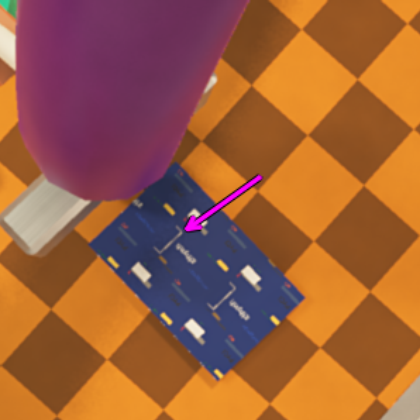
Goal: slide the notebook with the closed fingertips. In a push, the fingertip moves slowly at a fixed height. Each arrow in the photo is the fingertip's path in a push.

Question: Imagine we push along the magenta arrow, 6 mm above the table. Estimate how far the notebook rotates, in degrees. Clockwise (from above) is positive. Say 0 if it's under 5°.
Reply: -17
